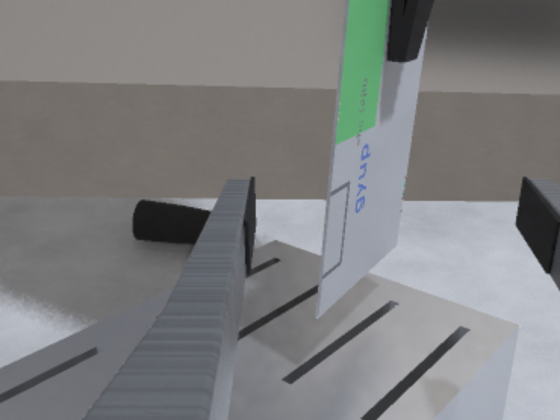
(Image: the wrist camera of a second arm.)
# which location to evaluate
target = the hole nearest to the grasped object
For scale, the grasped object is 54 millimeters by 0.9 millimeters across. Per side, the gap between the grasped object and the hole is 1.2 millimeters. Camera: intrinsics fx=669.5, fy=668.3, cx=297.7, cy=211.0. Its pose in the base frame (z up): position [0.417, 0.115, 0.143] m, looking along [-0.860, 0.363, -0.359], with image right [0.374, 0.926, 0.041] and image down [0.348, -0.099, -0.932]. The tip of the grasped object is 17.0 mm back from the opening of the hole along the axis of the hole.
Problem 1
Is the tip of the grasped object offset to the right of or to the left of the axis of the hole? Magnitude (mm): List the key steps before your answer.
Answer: Bottom at [360, 277], hole at [346, 337]
Gap along the axis ≈ 17.0 mm
Pushed straight in, it lands at [356, 329]
Its miss has a component of 9.0 px to the right
Scale that way ≈ 3.46 px/mm
Offset = 9.0 / 3.46 = 2.6 mm
Answer: right, 2.6 mm
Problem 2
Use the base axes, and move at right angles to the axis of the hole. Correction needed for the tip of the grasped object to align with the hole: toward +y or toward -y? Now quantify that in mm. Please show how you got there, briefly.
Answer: Move to the right ≈ -2.6 mm, along [0.48, 0.88, 0.00]
Move further from the camera ≈ -5.0 mm, along [-0.88, 0.48, 0.00]
y: -2.6 × 0.88 + -5.0 × 0.48 = -4.7 mm
Answer: -y, 4.7 mm
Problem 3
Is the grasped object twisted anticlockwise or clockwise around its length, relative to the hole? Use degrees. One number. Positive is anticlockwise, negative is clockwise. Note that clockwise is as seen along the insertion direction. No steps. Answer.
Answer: 8
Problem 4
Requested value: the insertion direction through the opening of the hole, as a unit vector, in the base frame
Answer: [0.00, 0.00, -1.00]
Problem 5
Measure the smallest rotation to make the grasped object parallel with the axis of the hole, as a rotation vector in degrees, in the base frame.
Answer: [1, -2, 0]
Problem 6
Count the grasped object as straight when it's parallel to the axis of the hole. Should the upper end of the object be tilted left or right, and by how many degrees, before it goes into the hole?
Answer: Left, 2 degrees
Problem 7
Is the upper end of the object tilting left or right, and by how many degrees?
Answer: Right, 2 degrees
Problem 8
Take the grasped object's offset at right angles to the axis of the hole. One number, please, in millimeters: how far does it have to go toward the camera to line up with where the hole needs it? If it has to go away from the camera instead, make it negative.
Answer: +5.0 mm
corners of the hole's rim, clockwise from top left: [281, 379], [390, 300], [399, 303], [290, 384]
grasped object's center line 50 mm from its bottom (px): [381, 105]
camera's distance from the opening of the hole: 19.6 cm
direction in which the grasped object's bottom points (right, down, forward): [-0.07, 0.92, 0.37]
